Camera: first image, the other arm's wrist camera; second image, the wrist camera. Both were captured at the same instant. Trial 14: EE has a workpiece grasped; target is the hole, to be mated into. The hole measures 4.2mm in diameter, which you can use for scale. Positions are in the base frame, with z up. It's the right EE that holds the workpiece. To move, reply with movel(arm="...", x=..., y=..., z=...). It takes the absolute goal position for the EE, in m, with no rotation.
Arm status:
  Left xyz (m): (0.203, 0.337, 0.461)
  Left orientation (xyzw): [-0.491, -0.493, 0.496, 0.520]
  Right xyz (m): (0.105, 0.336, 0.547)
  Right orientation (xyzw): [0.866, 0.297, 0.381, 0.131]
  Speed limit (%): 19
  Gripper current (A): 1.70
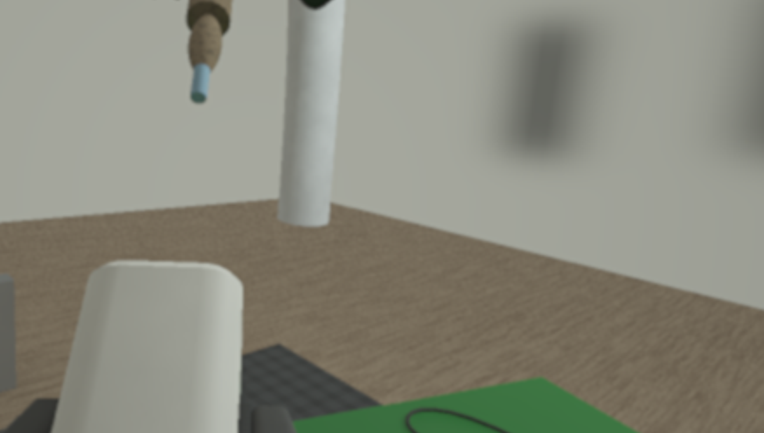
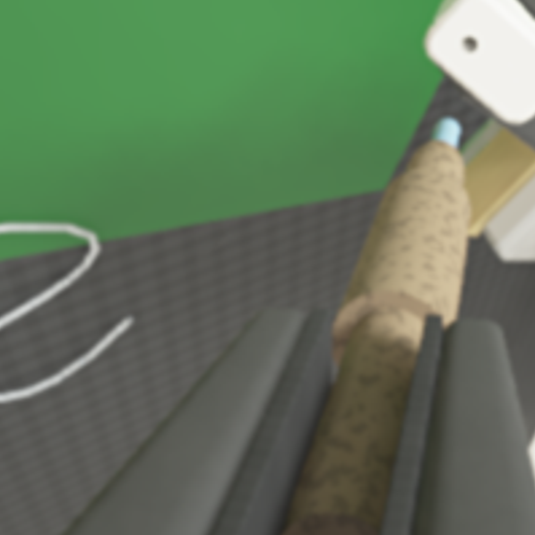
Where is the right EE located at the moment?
(0.105, 0.336, 0.547)
